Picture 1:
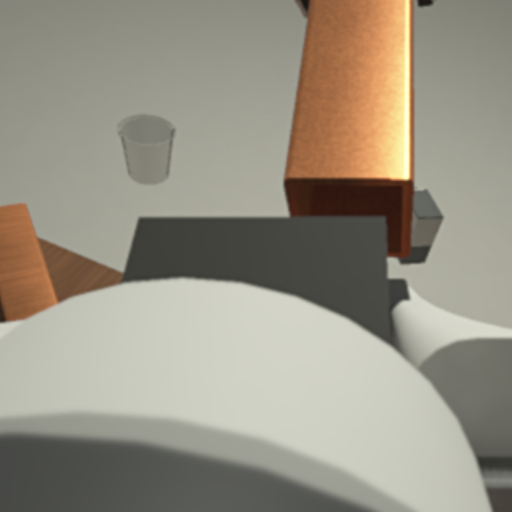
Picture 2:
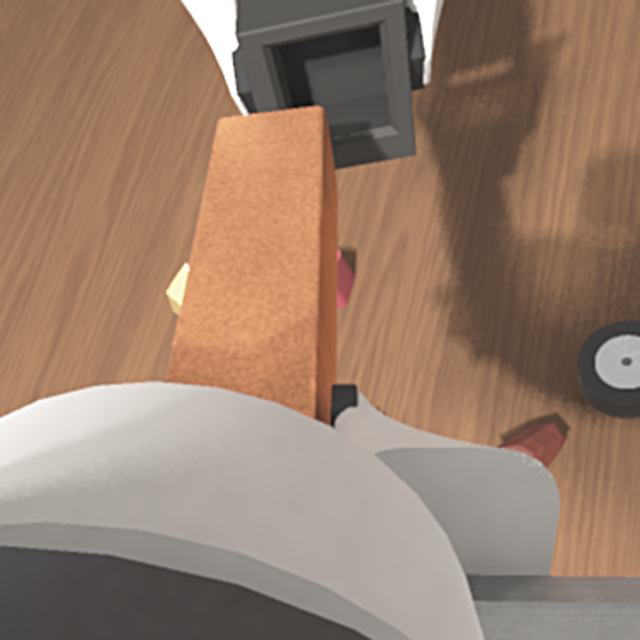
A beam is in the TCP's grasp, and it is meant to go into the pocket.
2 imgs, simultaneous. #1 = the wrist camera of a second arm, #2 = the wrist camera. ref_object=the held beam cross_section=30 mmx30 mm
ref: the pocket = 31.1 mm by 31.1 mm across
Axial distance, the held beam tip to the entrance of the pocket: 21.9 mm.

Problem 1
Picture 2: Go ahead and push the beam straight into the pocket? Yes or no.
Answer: No. Tilt the beam's tail end 3 degrees right and 2 degrees farther from the camera, pivoting on its tip. Twist it 2 degrees counterclockwise, as seen from its tail end. Shift the beam 16 mm right and 7 mm closer to the camera. Then guide it straight in.
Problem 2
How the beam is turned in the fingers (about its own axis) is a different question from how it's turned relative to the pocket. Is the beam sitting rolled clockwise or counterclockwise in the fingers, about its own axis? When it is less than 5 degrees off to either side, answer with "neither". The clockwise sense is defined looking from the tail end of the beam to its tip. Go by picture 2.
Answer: counterclockwise
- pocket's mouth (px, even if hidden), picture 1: [271, 282]
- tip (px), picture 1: [350, 221]
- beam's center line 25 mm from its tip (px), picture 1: [355, 148]
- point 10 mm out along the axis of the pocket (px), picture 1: [274, 247]
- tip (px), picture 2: [280, 161]
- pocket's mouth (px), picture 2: [334, 92]
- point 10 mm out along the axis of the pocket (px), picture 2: [336, 112]
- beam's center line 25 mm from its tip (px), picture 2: [275, 217]
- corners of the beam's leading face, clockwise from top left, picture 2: [215, 118], [325, 105], [339, 199], [242, 209]
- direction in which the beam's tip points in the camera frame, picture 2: [0.01, -0.82, 0.57]
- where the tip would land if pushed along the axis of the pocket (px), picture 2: [280, 116]
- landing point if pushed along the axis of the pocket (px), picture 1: [350, 293]
